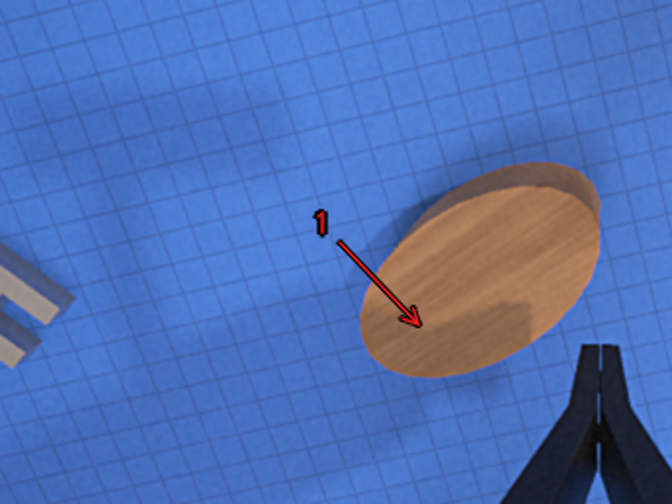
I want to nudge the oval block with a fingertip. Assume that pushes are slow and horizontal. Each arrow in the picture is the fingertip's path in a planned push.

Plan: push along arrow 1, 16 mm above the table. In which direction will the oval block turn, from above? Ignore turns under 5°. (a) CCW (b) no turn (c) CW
a
